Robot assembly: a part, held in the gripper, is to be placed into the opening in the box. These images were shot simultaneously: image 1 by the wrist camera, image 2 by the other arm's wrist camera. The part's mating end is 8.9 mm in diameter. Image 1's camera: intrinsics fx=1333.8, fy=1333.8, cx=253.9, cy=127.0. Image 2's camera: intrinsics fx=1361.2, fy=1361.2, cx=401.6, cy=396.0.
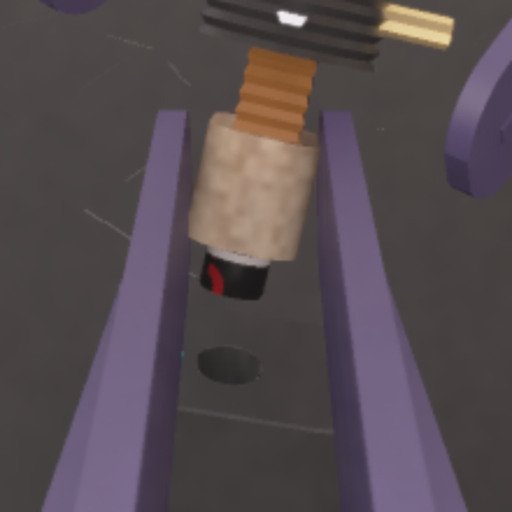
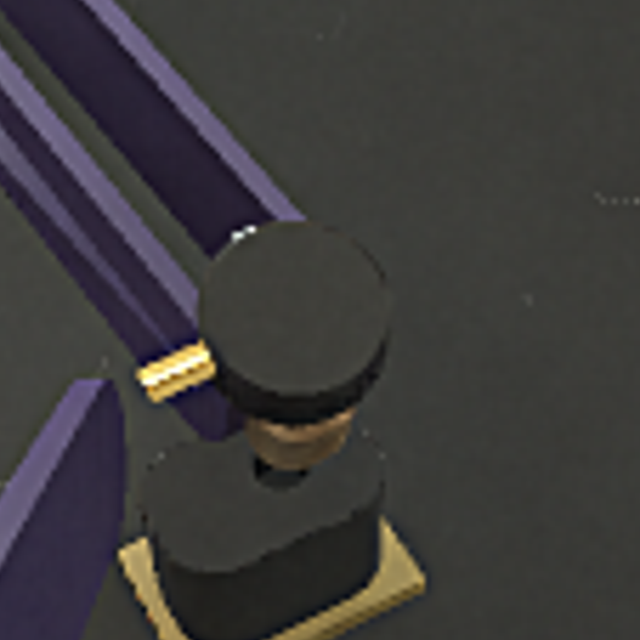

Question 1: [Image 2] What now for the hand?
Tilt the part's rear end 3° left and 19° to the far side, pivoting on its tip. Shift the part 0.7 mm left and 1.2 mm to the near side. Then push it straight in.
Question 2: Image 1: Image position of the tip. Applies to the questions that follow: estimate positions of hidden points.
(230, 290)
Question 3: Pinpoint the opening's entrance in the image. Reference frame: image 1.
(229, 364)
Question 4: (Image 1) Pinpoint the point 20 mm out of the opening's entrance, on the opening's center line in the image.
(245, 240)
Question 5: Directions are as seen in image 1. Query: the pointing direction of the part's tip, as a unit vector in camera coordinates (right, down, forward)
[-0.22, 0.97, 0.11]
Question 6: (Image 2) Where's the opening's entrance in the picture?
(280, 465)
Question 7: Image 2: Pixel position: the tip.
(282, 413)
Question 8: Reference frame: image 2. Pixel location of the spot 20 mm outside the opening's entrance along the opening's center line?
(275, 389)
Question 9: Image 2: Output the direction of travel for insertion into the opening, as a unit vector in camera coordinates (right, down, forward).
[-0.03, 0.60, 0.80]
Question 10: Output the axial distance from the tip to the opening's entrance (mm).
12.5
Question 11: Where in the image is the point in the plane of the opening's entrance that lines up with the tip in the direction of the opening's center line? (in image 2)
(284, 458)
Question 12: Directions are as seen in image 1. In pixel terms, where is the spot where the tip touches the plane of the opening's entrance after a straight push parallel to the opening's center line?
(220, 366)
